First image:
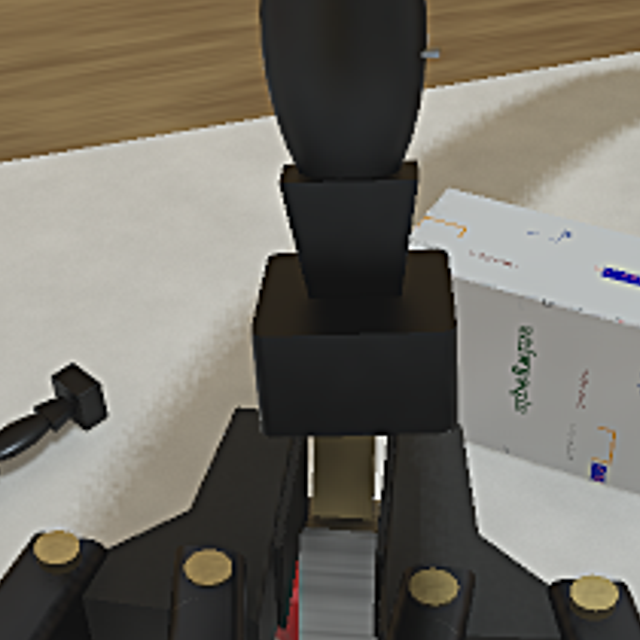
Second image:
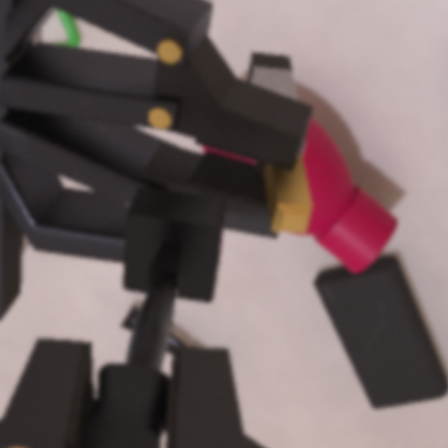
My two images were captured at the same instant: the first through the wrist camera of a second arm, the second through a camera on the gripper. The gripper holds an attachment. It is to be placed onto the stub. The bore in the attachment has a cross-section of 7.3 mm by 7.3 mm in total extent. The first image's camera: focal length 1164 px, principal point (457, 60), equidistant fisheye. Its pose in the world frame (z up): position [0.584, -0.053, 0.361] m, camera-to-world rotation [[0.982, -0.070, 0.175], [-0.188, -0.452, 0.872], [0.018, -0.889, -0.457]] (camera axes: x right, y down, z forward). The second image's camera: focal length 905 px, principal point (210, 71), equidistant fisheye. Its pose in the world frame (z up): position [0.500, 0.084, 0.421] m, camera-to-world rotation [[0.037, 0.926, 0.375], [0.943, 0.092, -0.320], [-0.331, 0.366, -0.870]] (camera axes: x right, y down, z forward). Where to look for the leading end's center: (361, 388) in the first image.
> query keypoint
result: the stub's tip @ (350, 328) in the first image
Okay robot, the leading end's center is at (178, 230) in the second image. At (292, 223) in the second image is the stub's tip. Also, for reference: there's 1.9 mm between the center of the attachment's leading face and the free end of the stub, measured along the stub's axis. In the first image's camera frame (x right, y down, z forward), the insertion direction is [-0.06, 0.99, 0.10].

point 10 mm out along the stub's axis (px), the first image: (353, 242)
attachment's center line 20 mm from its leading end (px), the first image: (350, 186)
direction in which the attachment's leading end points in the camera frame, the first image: [0.02, 0.97, 0.25]
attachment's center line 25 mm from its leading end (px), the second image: (157, 310)
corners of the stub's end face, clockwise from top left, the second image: (283, 214), (304, 216), (300, 232), (280, 230)
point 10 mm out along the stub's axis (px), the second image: (297, 256)
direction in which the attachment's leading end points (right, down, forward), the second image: [0.11, -0.39, 0.92]
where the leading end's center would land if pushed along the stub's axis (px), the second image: (178, 224)
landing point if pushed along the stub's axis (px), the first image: (360, 406)

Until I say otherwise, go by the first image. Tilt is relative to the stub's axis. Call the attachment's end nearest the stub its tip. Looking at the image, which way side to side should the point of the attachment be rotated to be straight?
Left

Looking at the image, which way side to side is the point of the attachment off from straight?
Right

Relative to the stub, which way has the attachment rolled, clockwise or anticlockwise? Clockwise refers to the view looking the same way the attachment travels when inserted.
anticlockwise

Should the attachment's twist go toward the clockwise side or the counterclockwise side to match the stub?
clockwise

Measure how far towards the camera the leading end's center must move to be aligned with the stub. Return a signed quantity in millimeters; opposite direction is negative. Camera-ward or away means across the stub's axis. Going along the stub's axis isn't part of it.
-22

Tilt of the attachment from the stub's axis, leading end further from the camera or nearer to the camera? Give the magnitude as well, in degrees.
8.1° further
